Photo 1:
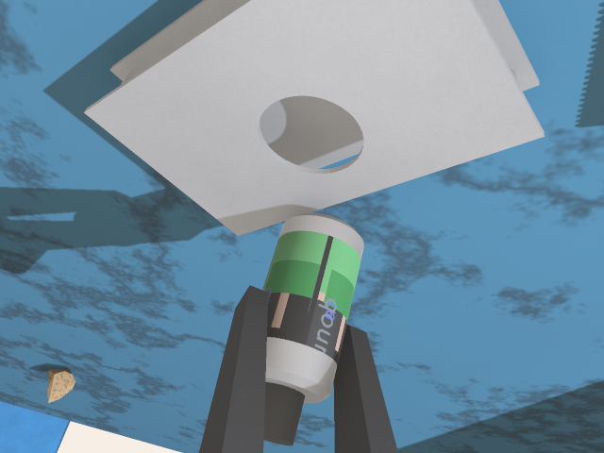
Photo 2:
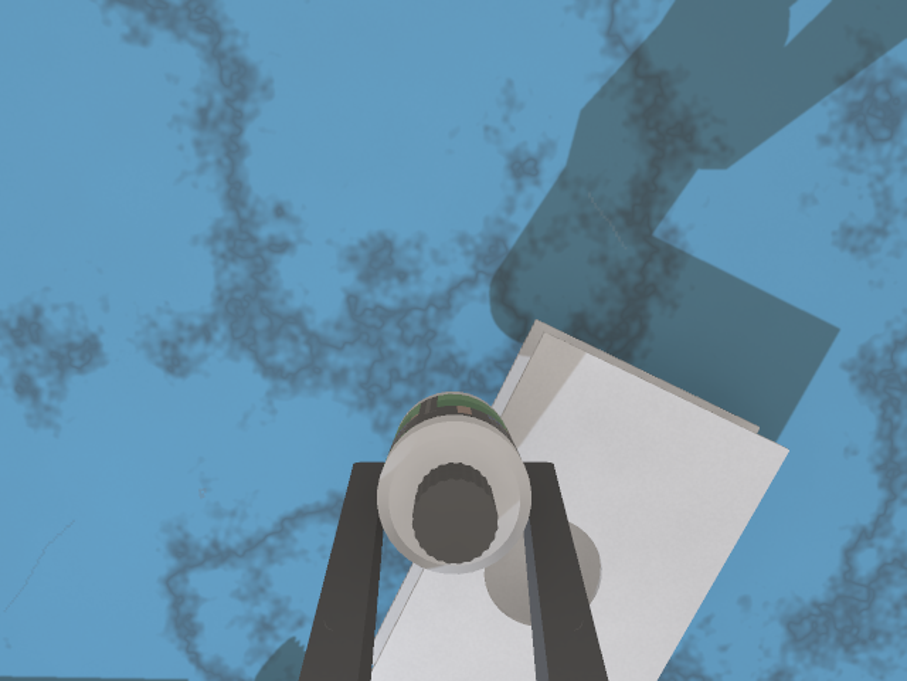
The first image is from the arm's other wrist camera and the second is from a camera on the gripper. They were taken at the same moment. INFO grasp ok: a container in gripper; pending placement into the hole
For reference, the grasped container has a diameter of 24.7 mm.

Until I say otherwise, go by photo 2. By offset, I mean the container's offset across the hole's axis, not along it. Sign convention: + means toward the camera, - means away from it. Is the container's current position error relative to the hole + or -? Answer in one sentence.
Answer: The error is +.

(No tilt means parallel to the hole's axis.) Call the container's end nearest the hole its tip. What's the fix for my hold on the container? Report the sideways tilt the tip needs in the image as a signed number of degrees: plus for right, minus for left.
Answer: 2°

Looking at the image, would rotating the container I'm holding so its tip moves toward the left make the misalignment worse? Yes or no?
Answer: Yes

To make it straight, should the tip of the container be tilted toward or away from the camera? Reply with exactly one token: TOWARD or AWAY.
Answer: TOWARD

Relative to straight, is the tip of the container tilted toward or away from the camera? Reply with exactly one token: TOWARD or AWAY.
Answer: AWAY

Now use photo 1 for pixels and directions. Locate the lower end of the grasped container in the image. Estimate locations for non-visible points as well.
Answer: (324, 232)

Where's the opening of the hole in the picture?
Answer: (310, 137)

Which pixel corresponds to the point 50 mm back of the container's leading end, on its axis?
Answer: (279, 400)

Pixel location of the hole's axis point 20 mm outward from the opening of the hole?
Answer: (294, 200)

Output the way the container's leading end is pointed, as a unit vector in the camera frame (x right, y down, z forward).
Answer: [0.25, -0.85, 0.47]

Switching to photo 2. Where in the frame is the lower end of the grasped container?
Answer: (452, 447)

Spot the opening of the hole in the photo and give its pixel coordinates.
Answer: (543, 572)

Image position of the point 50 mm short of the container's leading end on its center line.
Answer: (454, 505)

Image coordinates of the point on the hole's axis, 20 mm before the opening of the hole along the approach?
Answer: (553, 617)

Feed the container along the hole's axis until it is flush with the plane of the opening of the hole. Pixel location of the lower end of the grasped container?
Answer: (452, 444)

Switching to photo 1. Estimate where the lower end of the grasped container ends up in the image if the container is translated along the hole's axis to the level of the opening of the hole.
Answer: (325, 225)
